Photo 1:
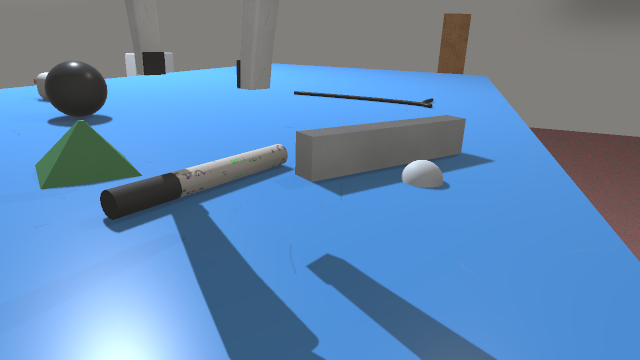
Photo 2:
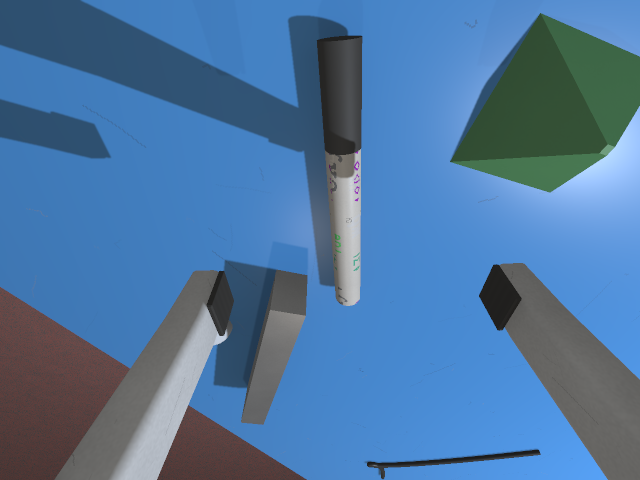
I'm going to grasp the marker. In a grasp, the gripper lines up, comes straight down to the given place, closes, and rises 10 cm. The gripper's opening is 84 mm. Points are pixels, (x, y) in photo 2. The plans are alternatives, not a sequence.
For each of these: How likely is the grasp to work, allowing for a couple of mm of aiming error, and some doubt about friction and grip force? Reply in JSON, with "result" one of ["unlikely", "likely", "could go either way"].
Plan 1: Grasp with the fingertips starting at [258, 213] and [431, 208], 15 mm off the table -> {"result": "unlikely"}
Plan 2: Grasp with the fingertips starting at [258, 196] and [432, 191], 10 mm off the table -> {"result": "could go either way"}
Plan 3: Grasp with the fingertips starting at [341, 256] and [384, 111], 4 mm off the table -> {"result": "unlikely"}
